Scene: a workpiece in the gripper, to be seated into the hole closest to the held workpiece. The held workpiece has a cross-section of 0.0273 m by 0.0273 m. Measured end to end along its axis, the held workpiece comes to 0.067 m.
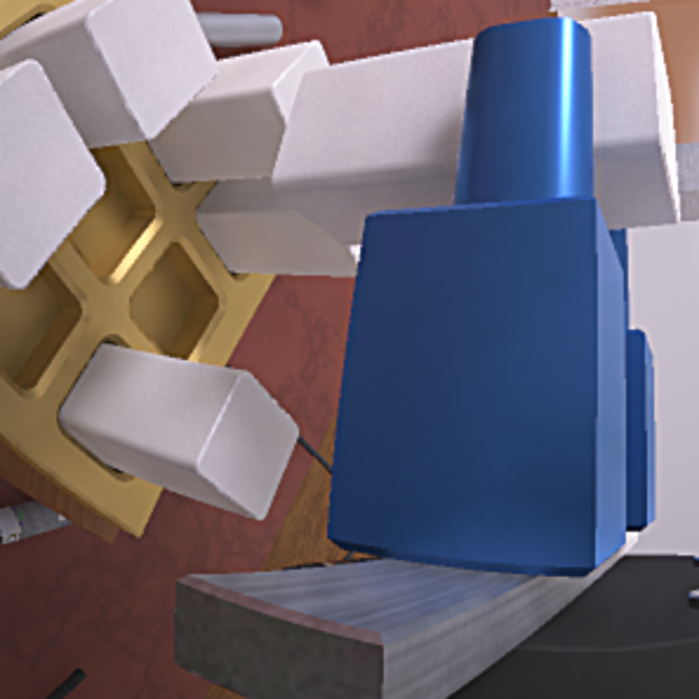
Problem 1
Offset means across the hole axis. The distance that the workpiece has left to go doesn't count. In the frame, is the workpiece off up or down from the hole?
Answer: up
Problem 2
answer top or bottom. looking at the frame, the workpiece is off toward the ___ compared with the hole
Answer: top
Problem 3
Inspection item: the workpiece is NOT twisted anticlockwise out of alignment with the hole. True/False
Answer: False
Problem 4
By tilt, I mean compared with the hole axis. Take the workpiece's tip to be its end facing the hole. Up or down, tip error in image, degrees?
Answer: Down 2°
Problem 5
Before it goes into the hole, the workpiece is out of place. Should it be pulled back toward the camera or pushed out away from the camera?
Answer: Pushed out
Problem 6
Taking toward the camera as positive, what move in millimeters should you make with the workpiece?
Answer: -1.4 mm
